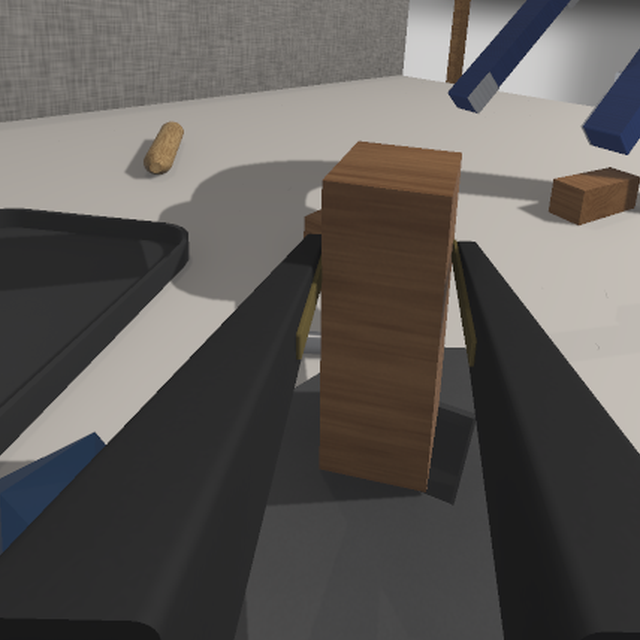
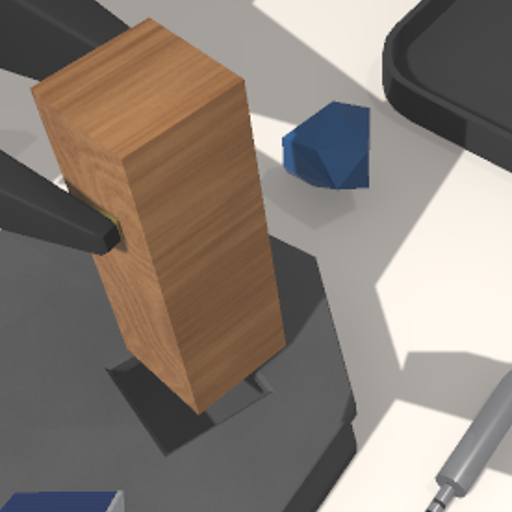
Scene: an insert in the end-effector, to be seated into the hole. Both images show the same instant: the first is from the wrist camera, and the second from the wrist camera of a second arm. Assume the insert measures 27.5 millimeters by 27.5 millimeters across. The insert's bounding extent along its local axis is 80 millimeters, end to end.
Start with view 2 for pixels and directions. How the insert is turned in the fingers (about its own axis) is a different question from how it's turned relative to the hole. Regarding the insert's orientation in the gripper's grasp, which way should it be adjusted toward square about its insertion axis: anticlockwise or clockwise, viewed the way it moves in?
Anticlockwise
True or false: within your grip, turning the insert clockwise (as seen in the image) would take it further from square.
True
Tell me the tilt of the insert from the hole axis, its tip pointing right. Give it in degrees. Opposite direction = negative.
1
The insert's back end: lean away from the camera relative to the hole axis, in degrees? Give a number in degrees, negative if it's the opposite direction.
4
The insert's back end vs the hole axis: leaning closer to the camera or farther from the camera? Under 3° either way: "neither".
farther
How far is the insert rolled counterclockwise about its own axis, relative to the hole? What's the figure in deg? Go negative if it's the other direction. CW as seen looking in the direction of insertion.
9
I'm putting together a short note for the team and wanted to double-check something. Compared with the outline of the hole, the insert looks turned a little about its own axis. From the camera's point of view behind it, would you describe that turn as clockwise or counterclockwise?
Counterclockwise
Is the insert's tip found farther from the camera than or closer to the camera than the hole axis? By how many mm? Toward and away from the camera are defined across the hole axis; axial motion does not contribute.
6 mm farther
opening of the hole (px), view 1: [414, 436]
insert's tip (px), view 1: [384, 432]
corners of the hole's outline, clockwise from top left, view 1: [387, 386], [473, 415], [450, 500], [347, 459]
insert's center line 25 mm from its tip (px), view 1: [388, 358]
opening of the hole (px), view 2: [188, 378]
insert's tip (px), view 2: [206, 347]
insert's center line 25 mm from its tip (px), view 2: [188, 280]
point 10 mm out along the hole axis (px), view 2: [181, 356]
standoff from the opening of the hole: 2 mm
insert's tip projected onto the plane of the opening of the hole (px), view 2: [207, 351]
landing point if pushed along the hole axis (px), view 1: [383, 437]
